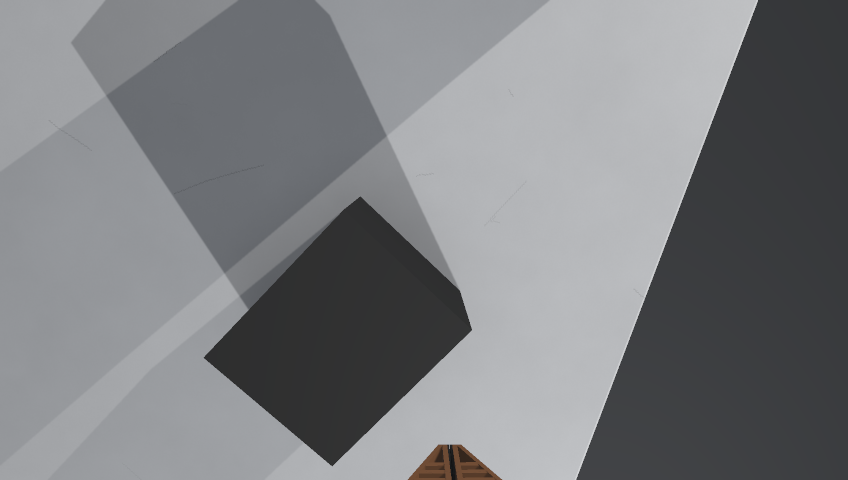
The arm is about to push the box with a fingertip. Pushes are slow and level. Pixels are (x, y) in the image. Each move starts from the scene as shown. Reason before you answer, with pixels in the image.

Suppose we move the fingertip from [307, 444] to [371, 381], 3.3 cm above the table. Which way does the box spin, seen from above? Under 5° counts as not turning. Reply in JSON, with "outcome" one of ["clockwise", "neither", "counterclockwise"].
Center of mass: [347, 320]
Looking along the push, its line passes 3.1 cm right of the center of mass.
Pushing on the right turns it counterclockwise.
Answer: {"outcome": "counterclockwise"}

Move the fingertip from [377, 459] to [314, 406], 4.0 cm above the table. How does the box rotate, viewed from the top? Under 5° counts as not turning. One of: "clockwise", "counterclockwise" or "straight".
Center of mass: [347, 320]
Looking along the push, its line passes 4.1 cm left of the center of mass.
Pushing on the left turns it clockwise.
Answer: clockwise
